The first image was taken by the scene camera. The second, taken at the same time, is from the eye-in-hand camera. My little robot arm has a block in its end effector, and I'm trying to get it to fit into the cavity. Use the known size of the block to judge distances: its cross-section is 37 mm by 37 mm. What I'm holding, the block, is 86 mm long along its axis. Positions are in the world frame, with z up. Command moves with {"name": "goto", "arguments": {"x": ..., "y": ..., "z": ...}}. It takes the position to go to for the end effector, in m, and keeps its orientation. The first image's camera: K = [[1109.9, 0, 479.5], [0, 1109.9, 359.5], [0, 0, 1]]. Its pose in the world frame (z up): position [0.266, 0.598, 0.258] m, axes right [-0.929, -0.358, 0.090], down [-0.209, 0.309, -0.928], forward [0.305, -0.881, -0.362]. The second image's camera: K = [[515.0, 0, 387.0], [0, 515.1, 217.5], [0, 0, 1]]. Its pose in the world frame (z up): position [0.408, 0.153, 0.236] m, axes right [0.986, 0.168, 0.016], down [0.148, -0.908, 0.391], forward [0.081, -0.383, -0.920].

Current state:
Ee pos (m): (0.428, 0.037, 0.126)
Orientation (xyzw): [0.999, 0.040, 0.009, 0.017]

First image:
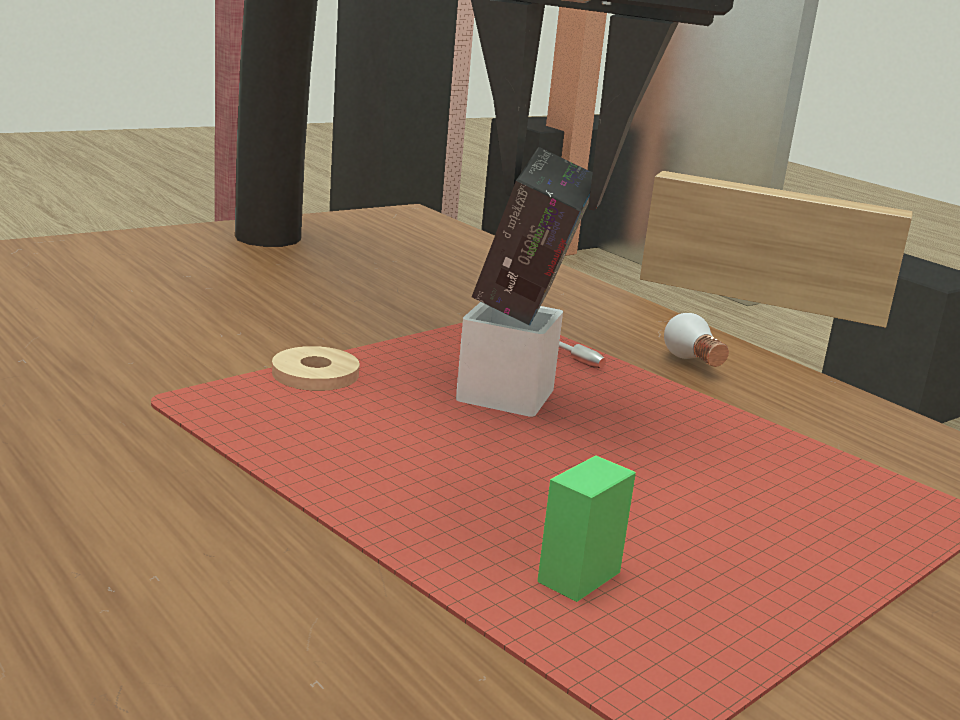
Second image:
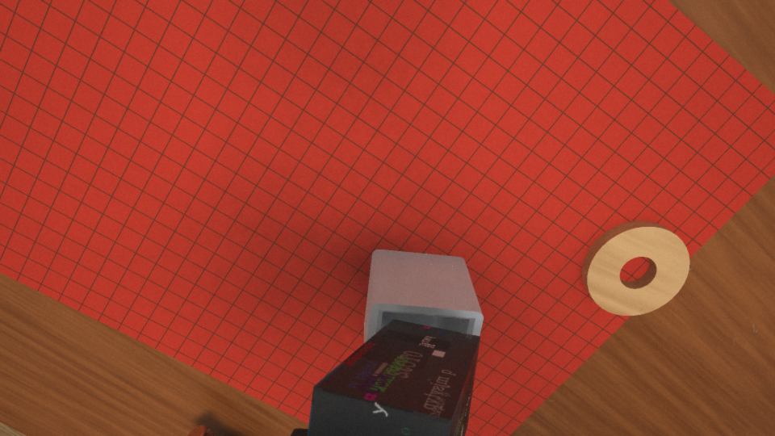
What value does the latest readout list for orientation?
[0.999, 0.040, 0.009, 0.017]
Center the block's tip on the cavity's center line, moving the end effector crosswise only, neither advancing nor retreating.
{"name": "goto", "arguments": {"x": 0.425, "y": 0.035, "z": 0.126}}
